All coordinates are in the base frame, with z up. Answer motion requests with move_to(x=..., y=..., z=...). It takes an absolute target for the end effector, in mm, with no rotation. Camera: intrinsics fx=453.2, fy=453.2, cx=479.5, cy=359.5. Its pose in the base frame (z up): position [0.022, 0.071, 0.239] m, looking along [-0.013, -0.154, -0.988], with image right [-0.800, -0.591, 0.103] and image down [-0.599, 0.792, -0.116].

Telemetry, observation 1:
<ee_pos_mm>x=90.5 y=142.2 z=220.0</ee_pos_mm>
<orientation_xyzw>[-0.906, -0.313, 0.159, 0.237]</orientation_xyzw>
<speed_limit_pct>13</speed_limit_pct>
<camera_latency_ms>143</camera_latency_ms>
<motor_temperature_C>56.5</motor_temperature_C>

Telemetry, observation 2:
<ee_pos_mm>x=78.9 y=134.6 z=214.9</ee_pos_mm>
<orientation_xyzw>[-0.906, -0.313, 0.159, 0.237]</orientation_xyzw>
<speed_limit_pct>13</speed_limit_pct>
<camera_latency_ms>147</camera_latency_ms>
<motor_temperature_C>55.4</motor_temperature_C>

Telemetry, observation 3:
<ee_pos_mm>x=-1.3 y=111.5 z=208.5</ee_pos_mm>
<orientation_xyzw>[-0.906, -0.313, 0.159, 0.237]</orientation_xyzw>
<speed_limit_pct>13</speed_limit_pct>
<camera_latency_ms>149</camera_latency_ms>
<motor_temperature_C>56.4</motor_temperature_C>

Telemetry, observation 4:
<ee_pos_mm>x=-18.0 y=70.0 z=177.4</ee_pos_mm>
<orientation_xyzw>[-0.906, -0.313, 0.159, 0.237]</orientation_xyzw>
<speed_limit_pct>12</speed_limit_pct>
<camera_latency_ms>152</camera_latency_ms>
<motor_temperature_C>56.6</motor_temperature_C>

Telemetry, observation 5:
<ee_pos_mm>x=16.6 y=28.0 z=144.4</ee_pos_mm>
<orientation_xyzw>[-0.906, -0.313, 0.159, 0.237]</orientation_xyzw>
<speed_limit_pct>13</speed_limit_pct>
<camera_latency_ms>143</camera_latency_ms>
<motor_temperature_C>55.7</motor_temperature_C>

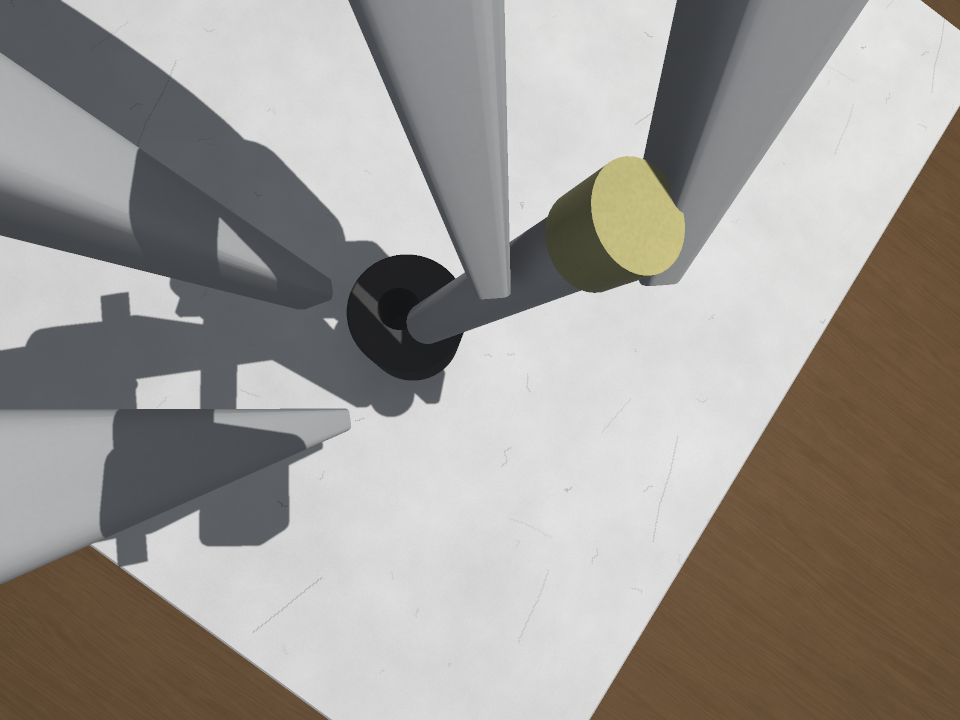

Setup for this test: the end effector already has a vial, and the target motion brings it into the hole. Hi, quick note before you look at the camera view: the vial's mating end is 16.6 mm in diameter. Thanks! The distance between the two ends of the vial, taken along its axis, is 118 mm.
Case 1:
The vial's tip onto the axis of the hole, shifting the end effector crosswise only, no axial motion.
move_to(x=29.6, y=29.1, z=144.4)
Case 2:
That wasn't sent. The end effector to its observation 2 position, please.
move_to(x=78.9, y=134.6, z=214.9)
